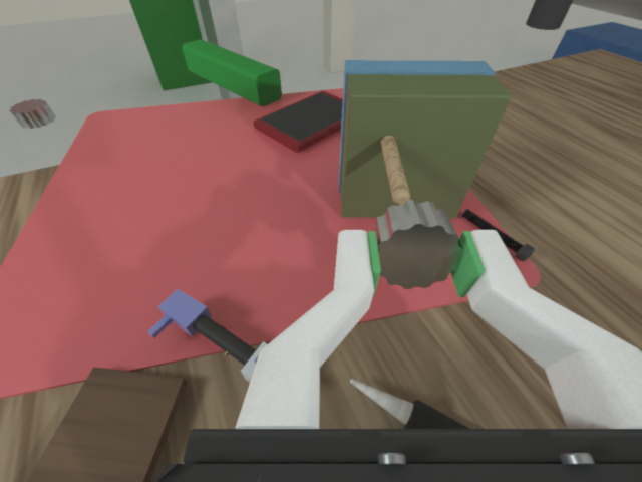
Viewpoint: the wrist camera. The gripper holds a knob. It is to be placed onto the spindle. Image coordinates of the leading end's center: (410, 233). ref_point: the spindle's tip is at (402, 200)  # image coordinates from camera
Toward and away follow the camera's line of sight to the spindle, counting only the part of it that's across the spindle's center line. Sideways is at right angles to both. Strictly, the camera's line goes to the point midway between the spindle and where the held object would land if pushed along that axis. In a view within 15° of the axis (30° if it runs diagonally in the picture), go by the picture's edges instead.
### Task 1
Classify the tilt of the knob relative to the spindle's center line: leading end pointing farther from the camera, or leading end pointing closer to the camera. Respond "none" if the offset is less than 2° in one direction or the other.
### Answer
farther
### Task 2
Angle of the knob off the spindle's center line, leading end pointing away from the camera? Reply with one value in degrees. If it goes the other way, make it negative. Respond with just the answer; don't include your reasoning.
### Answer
10
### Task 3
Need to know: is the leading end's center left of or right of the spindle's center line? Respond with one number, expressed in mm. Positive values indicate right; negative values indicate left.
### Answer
-0.1
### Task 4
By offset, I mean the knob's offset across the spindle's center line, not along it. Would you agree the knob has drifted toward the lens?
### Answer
Yes
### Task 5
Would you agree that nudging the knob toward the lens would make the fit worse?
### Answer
Yes
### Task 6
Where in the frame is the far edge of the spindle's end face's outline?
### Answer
(403, 204)
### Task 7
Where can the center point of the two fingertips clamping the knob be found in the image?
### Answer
(413, 245)
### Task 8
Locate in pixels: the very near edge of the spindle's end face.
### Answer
(401, 197)
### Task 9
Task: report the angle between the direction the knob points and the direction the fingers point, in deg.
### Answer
14°
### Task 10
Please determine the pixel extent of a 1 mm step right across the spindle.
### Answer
2.6
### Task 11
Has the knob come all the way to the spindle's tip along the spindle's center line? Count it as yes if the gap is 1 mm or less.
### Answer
no
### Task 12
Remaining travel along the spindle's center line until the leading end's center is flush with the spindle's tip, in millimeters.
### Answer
20.3 mm
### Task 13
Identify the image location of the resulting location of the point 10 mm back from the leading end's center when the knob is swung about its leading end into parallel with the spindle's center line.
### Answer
(415, 256)
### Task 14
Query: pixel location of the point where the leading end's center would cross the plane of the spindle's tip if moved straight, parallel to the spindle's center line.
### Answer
(400, 195)
